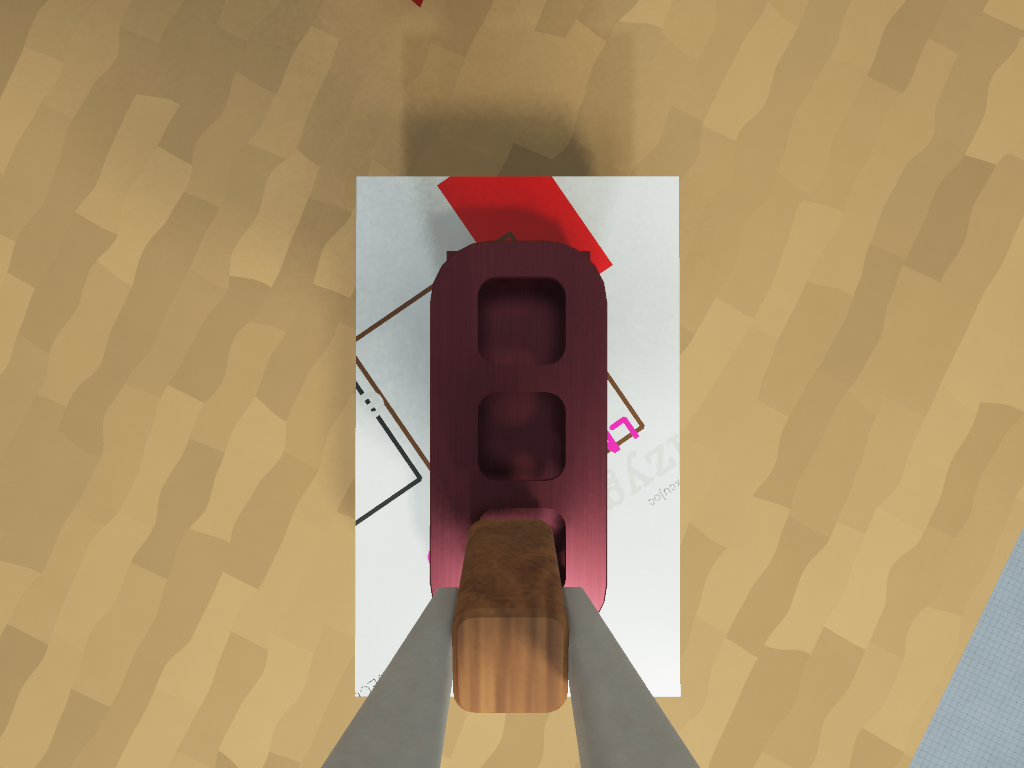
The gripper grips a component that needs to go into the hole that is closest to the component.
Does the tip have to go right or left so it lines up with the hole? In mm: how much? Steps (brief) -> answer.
Tip at (510, 557), hole at (521, 552)
Gap along the axis ≈ 4.7 mm
Pushed straight in, it lands at (510, 551)
Its miss has a component of 11.1 px left
Scale that way ≈ 4.42 px/mm
Offset = 11.1 / 4.42 = 2.5 mm
=> Right, 2.5 mm
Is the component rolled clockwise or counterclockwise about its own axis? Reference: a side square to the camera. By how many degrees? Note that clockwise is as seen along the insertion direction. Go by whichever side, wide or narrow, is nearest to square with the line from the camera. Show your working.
Across its tip, its midline runs from (472, 557) to (548, 557)
Square to the camera, that would run from (472, 557) to (548, 557)
So it's rolled about 0°
=> 0°
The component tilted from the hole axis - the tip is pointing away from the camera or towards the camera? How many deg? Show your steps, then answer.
If it were straight, the component would be seen about 16° from end-on
It's seen about 27° from end-on
Its back end leans 27 - 16 = 11° away from the camera, so its tip points towards the camera
=> Towards, 11°
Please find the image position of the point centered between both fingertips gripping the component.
(510, 606)
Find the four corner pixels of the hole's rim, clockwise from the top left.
(477, 508), (566, 508), (566, 597), (477, 597)
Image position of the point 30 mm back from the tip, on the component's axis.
(510, 640)
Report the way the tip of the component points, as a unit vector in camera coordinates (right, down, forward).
[0.00, -0.18, 0.98]
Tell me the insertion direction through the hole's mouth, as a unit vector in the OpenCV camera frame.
[0.00, 0.01, 1.00]
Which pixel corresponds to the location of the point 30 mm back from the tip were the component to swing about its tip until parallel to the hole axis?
(510, 608)
